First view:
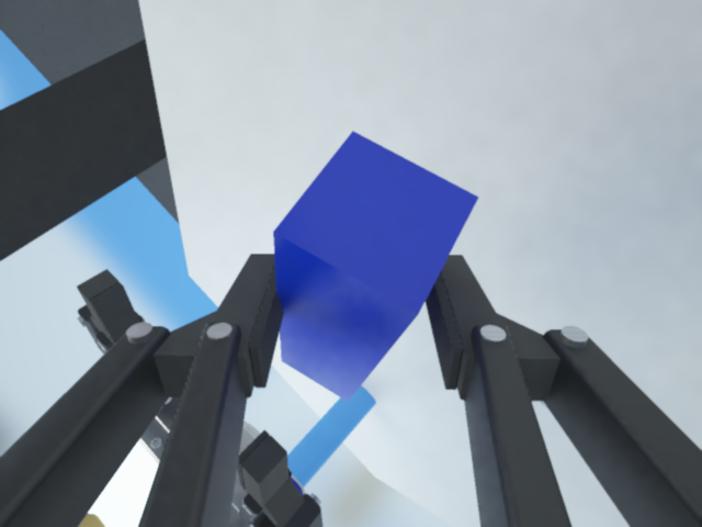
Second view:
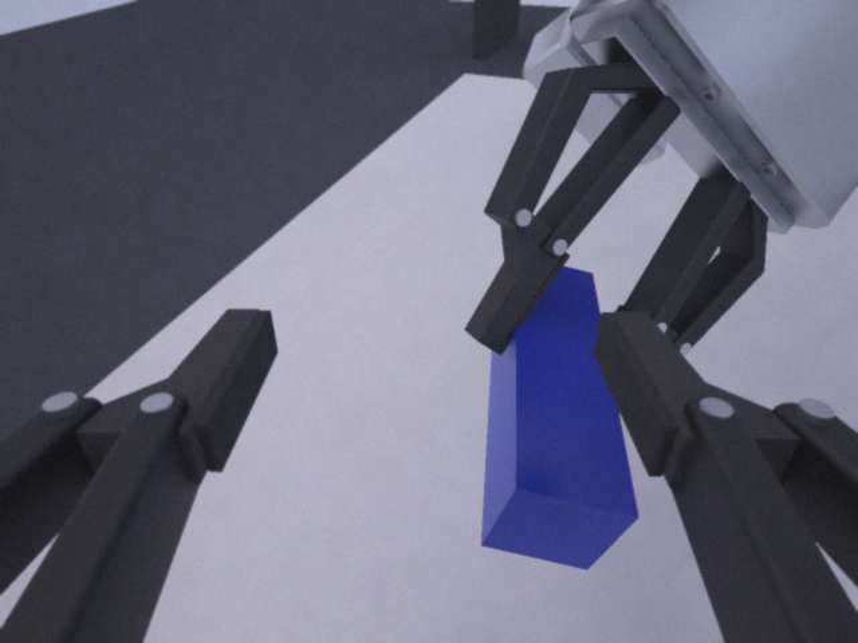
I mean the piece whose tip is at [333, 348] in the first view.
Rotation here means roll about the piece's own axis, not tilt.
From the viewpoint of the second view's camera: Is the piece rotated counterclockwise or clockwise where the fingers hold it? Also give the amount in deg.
counterclockwise, 29°
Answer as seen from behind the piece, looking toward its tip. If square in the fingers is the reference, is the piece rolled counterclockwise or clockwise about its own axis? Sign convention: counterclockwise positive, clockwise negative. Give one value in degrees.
-29
